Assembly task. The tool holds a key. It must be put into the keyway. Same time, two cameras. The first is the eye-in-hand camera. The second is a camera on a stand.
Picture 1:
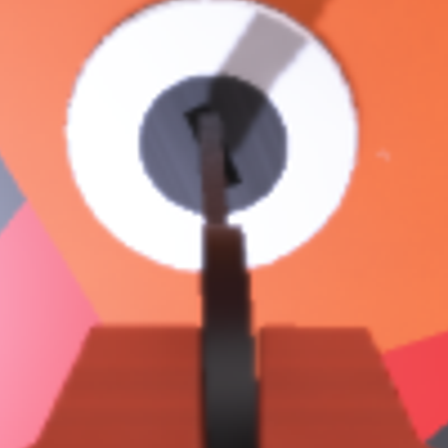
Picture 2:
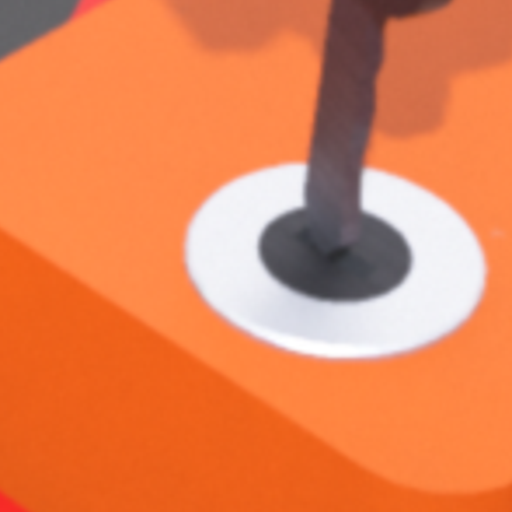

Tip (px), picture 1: x=209, y=139
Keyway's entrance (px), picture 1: x=213, y=148
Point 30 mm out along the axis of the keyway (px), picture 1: x=216, y=342
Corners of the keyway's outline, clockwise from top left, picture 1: x=182, y=112, x=206, y=102, x=242, y=182, x=220, y=190
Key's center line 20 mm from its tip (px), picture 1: x=216, y=259
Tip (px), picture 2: x=327, y=246
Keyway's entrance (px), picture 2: x=335, y=252
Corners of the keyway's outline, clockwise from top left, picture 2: x=291, y=236, x=307, y=225, x=379, y=269, x=362, y=280
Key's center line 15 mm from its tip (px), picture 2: x=348, y=109
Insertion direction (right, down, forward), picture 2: [0.00, 0.80, 0.61]
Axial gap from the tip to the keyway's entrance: 0.2 mm
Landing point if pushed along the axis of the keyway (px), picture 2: x=326, y=247
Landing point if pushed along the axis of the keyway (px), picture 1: x=209, y=138
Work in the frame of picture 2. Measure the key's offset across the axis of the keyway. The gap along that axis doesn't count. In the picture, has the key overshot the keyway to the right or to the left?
It has overshot to the left.
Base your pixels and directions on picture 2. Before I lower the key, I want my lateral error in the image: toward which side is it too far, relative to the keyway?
The left.
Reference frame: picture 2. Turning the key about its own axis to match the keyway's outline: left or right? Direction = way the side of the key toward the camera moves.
Right
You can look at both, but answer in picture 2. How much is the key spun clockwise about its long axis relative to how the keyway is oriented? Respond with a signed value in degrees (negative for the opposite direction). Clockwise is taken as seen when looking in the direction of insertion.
+23
